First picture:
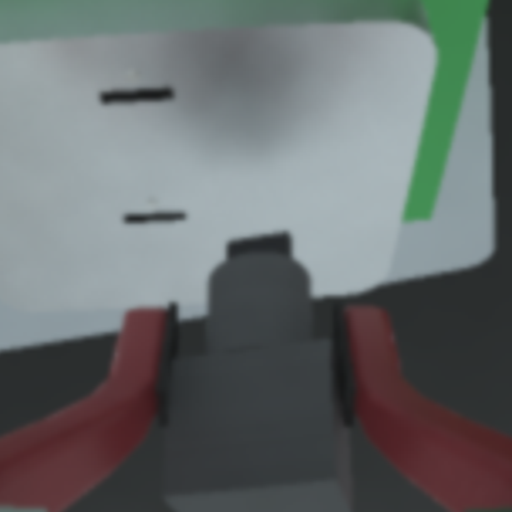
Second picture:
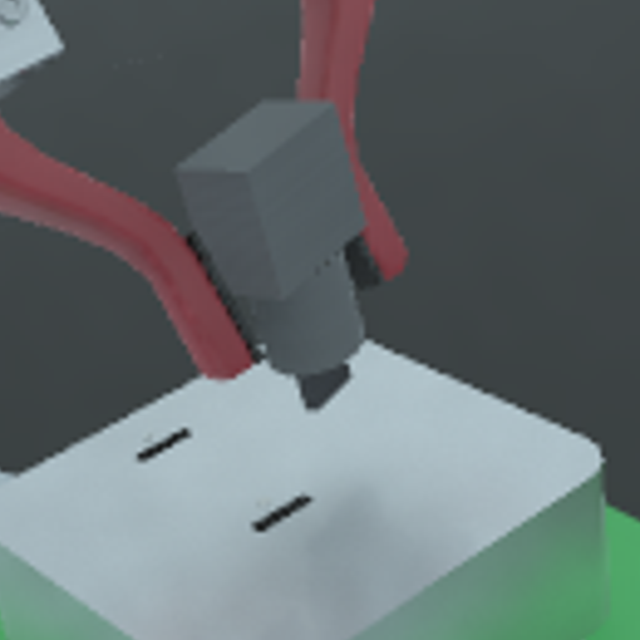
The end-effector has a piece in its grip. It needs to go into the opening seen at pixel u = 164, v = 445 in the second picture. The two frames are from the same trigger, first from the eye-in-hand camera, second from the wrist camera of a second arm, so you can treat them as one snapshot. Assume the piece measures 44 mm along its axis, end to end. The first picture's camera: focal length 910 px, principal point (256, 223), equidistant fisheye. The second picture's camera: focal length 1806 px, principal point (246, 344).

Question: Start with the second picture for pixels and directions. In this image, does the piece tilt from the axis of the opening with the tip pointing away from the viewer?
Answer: No

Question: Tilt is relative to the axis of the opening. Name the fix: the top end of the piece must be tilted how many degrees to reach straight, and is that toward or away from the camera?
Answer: 1.9 degrees toward the camera

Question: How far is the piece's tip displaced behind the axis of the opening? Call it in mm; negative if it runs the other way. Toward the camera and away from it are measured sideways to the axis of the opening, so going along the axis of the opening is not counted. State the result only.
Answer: -9.8

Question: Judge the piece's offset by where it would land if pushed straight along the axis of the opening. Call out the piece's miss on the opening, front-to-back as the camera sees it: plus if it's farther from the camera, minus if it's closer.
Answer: -9.8 mm

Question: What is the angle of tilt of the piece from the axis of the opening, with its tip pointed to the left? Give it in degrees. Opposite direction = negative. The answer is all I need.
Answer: -6.3

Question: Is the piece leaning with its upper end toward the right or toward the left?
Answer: Its upper end is leaning toward the left.

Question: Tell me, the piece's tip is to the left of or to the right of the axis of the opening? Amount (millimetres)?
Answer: Right, 26.7 mm

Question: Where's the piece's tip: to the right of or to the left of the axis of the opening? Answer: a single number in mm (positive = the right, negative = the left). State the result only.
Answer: 26.7

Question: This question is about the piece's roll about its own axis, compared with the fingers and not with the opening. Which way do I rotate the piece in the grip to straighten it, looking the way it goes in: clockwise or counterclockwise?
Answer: clockwise

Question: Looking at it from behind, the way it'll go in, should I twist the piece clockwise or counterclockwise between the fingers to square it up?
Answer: clockwise

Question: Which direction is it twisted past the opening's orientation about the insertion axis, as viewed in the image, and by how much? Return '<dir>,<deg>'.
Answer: counterclockwise,14.3
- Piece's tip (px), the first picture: (259, 240)
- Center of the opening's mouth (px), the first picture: (136, 95)
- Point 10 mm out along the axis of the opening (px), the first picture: (136, 150)
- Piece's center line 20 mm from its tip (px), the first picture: (259, 351)
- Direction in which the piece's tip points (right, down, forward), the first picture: [0.00, -0.77, 0.64]
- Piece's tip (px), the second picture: (328, 394)
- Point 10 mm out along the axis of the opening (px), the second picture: (153, 392)
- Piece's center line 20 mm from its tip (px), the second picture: (296, 280)
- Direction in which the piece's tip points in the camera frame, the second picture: [0.26, 0.85, 0.46]
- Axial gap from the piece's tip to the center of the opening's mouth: 10.0 mm
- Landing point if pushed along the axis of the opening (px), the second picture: (337, 448)
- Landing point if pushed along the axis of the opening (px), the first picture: (254, 188)

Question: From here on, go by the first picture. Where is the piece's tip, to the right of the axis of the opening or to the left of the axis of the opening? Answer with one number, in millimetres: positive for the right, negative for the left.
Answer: 17.1

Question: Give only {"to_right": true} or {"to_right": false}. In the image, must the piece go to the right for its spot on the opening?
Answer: {"to_right": false}
